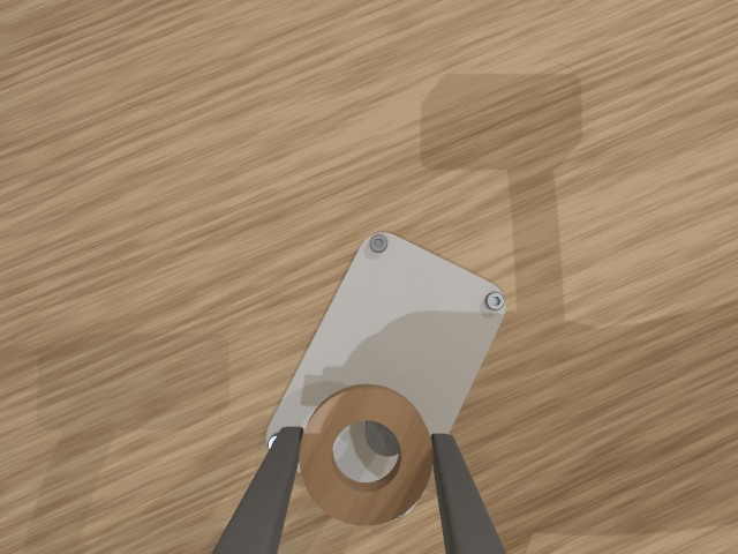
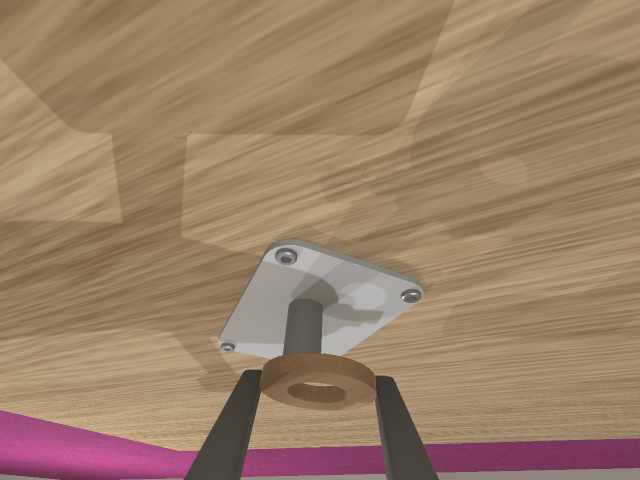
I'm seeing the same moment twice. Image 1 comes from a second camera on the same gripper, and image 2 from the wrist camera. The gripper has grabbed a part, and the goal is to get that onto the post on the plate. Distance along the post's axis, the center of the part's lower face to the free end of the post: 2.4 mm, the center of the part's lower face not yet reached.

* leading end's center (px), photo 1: (366, 448)
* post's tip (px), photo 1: (387, 432)
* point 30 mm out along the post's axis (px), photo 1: (393, 484)
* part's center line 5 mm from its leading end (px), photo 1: (366, 456)
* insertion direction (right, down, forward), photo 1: [0.01, 0.09, 1.00]
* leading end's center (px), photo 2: (318, 376)
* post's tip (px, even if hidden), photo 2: (300, 371)
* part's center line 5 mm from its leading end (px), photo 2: (317, 393)
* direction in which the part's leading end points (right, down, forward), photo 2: [0.08, -0.73, 0.68]
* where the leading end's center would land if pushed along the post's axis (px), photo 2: (319, 368)
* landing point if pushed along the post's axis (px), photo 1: (366, 444)
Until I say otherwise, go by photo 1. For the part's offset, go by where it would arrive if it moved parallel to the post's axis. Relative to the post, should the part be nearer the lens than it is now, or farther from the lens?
Nearer
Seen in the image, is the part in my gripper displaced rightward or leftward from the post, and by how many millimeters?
Leftward, 6.1 mm
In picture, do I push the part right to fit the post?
Yes
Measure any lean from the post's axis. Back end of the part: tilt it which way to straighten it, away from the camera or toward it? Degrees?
Toward the camera, 1.6°
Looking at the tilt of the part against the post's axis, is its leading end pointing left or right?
left
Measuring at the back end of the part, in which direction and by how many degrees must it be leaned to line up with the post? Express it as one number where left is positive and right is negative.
+1.9°
